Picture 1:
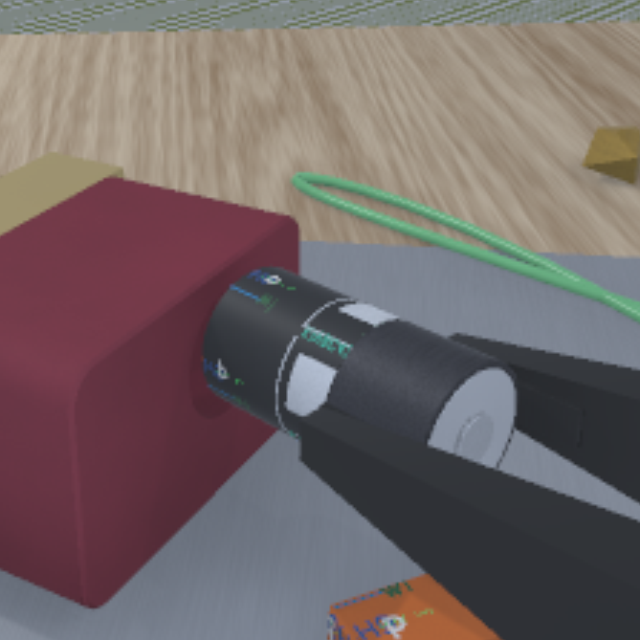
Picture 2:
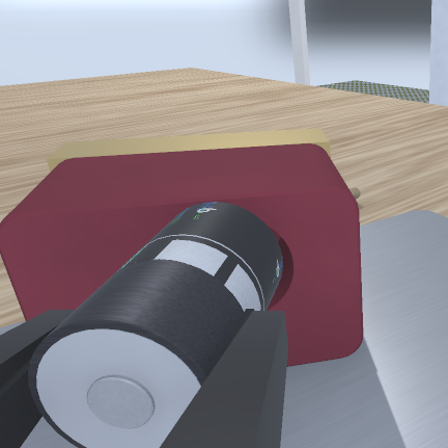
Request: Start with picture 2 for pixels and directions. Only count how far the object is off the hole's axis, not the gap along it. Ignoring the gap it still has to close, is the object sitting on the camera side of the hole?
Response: Yes
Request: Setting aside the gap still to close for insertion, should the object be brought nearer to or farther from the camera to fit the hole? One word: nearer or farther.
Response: farther
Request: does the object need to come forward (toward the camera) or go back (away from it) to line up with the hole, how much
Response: back, 7.9 mm
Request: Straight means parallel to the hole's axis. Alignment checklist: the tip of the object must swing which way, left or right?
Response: left
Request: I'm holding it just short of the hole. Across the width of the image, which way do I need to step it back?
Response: To the right.
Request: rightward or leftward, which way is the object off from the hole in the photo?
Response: leftward
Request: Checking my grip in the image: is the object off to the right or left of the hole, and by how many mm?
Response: Left, 3.7 mm
